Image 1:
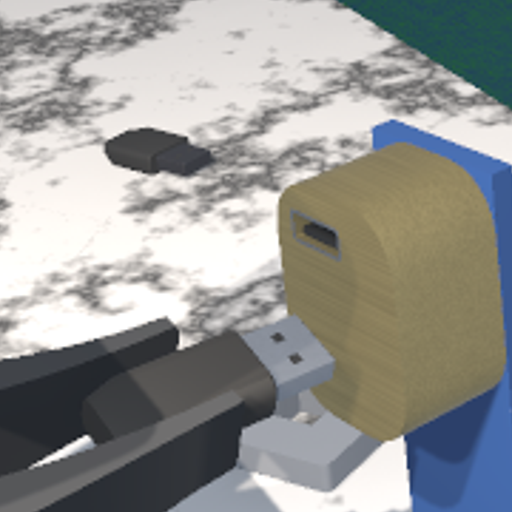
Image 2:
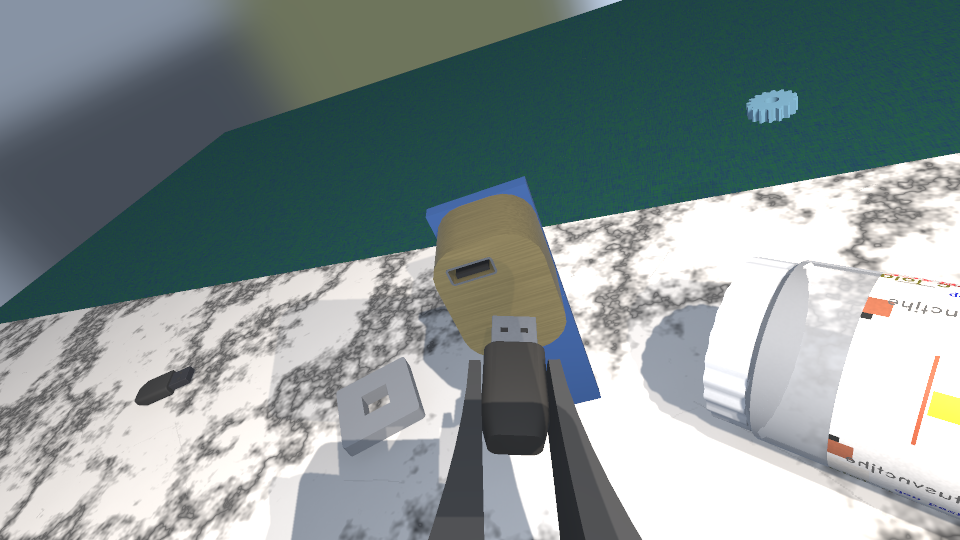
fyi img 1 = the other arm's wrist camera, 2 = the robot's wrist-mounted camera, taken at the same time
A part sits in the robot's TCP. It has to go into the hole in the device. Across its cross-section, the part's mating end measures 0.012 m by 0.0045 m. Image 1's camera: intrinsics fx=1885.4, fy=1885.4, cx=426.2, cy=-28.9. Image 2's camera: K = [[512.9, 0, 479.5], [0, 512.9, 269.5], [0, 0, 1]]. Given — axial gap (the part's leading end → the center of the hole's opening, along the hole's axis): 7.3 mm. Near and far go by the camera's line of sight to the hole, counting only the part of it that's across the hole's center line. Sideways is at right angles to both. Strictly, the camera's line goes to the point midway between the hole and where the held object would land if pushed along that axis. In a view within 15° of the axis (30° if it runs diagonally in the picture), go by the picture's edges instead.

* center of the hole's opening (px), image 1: x=315, y=234
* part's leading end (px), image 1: x=314, y=345
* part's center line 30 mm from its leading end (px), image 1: x=154, y=413
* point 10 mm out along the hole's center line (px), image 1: x=266, y=255
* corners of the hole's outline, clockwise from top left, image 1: x=292, y=211, x=336, y=232, x=339, y=258, x=295, y=237
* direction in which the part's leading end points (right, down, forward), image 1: [0.80, -0.24, 0.55]
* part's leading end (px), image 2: x=513, y=321
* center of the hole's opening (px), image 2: x=471, y=271
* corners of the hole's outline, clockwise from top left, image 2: x=447, y=271, x=489, y=258, x=495, y=271, x=454, y=284
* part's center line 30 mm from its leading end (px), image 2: x=514, y=410
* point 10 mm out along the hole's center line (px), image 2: x=471, y=294
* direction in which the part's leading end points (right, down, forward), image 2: [0.04, -0.60, 0.80]
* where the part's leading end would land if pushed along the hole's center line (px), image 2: x=512, y=304
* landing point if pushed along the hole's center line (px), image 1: x=349, y=329
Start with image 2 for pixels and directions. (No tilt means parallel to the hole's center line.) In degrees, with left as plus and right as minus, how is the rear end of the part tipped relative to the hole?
+3°
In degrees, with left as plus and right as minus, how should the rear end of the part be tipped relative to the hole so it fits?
-3°
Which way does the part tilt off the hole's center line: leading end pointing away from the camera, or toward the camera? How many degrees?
0 degrees
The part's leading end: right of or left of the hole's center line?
right
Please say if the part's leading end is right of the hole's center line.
yes
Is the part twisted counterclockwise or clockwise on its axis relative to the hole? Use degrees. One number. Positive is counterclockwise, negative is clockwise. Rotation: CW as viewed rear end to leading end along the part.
-20
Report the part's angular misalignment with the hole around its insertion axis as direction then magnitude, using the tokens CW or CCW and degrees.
CW 20
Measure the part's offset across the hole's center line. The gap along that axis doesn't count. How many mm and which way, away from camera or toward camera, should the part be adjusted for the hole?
12.5 mm toward the camera.
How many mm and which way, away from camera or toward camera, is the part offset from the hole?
12.5 mm away from the camera.
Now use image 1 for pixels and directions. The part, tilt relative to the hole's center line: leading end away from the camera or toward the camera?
toward
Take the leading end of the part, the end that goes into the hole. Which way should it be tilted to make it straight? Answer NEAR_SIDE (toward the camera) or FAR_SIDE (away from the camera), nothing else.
FAR_SIDE
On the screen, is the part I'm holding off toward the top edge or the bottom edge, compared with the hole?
bottom
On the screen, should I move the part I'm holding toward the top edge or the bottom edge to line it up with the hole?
top
